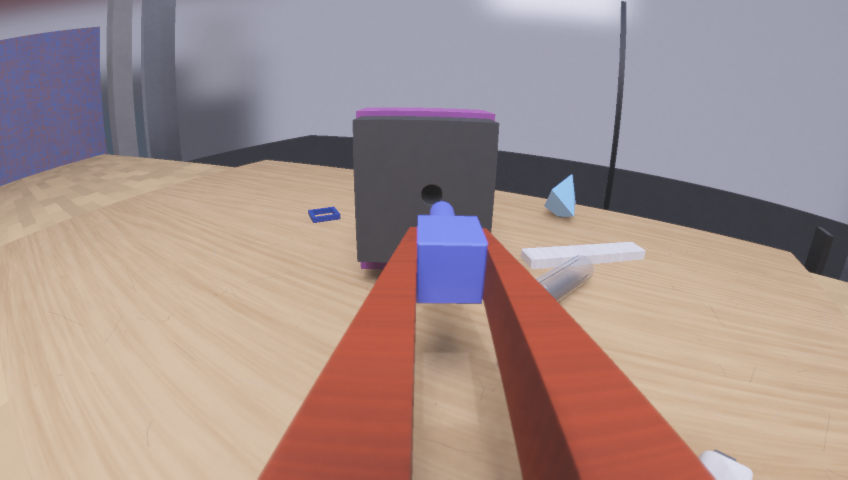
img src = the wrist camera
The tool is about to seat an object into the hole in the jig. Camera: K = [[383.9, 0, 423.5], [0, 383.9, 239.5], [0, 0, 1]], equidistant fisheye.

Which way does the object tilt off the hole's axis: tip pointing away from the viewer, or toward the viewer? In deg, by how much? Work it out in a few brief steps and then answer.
Tip at [441, 212]
50 mm back along its center line: [450, 268]
If it were straight, that would be at [450, 268]
The difference has a component of 0.0 px away from the viewer
At about 3.22 px/mm, that's 0.0 / 3.22 = 0.0 mm
Its rear end leans asin(0.0 / 50) = 0° that way
Answer: 0 degrees
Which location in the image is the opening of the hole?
[431, 194]
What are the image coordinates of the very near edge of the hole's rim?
[430, 184]
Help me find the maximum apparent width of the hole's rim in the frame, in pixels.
21
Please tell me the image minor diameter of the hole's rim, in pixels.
20
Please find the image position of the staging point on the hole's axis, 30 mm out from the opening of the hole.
[433, 215]
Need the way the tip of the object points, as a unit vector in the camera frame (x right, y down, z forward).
[0.00, -0.38, 0.93]
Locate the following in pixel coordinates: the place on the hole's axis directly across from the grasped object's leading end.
[433, 212]
